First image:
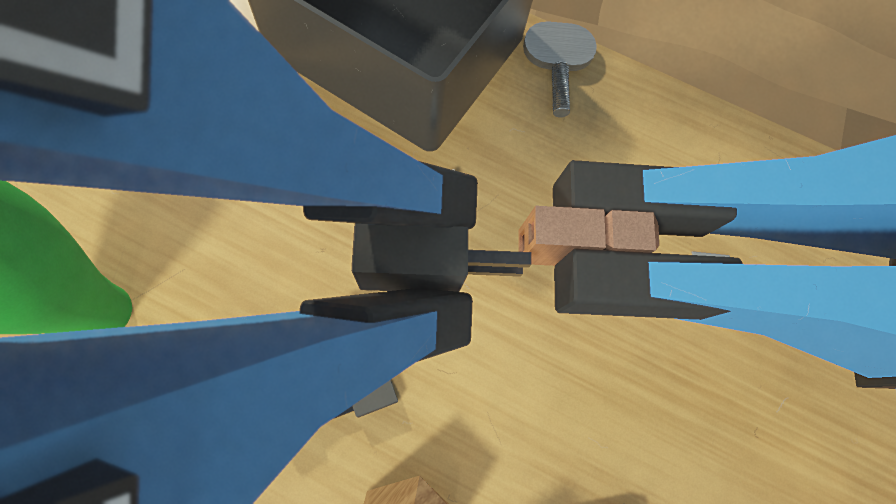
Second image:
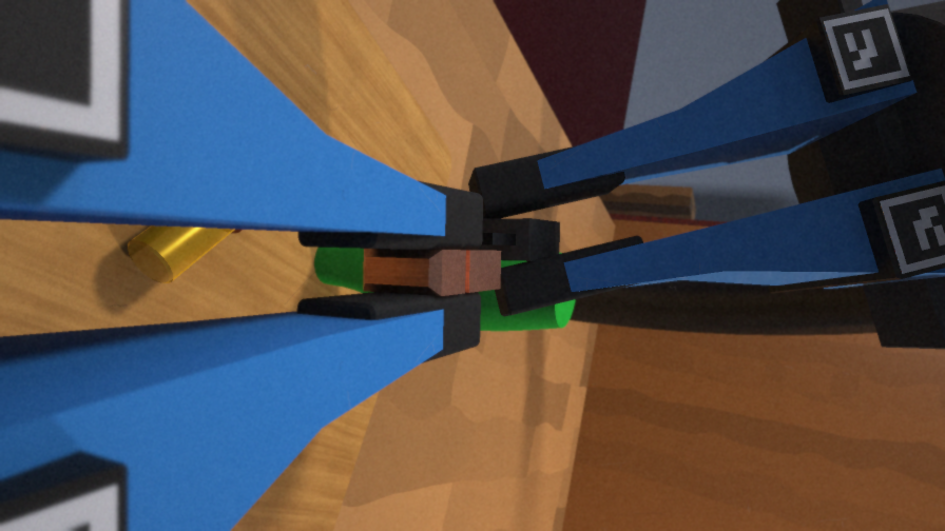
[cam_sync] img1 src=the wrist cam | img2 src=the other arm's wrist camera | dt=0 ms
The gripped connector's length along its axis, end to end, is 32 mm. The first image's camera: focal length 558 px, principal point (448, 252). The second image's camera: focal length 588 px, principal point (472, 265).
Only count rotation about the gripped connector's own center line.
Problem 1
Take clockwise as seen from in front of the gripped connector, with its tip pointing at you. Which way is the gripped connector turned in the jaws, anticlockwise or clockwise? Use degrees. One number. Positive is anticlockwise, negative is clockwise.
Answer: -16
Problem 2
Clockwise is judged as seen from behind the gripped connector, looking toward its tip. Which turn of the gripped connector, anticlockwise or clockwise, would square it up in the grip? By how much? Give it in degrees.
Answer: clockwise, 16°
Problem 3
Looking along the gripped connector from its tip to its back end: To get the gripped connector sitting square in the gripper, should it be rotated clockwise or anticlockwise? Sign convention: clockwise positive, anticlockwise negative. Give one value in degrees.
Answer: -16
